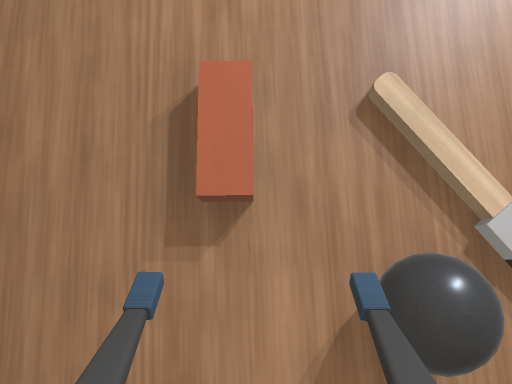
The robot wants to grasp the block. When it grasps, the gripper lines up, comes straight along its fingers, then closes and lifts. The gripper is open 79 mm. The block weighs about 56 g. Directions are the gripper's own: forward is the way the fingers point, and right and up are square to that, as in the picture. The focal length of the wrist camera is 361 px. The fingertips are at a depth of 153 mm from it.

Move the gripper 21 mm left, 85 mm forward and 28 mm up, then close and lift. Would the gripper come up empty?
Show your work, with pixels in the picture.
Open fingertips: (154, 141) and (287, 141)
Their height above the table: 21 mm
Way in: clear.
The fingers overlap it by 4 mm from their tips.
Width at the pads: 32 mm
Once gripped, the pads press on it head-on.
Weight: about 56 g
Center of mass: (226, 132)
The pads can hold that.
Answer: No

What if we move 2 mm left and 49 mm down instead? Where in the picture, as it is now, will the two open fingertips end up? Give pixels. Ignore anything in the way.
(172, 352) and (333, 353)

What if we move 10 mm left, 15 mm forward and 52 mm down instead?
(163, 333) and (312, 333)

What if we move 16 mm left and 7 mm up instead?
(124, 263) and (314, 264)

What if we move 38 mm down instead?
(173, 337) and (339, 338)

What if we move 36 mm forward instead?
(179, 229) and (334, 229)

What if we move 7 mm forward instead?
(167, 266) and (346, 266)

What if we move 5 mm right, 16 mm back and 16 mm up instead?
(161, 273) and (377, 274)
